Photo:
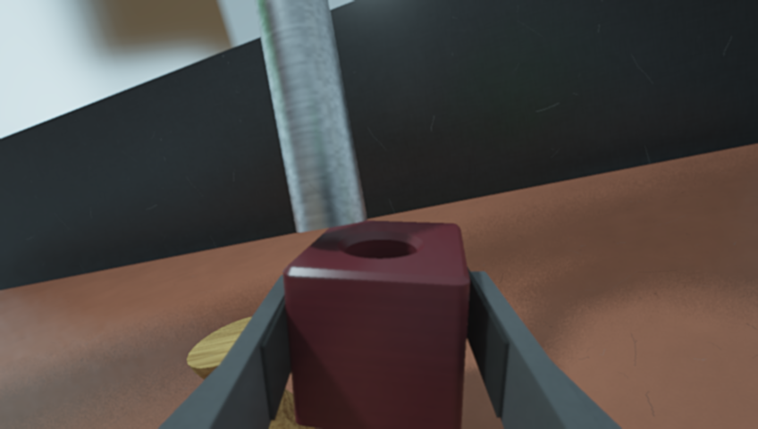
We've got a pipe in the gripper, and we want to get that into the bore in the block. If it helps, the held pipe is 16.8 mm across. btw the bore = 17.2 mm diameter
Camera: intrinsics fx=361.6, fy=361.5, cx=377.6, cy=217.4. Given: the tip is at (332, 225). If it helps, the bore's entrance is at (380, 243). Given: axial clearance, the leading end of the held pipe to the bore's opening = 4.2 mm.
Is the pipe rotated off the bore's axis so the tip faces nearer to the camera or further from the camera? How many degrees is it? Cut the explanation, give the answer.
nearer, 13 degrees
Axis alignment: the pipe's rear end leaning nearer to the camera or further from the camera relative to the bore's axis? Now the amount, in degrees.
further, 13 degrees
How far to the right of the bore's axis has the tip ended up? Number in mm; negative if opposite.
-11.4
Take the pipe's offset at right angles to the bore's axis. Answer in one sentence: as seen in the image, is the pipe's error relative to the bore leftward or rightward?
Its error is leftward.
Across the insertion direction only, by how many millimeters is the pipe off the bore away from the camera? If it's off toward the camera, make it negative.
+2.1 mm
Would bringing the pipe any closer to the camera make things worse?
No
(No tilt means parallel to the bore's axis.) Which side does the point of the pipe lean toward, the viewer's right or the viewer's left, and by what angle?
The viewer's right, 8°
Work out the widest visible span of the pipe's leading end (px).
71 px
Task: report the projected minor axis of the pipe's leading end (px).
3 px
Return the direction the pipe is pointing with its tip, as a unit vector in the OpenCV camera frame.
[0.17, 0.98, 0.04]
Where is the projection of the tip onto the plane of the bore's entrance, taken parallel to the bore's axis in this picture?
(333, 242)
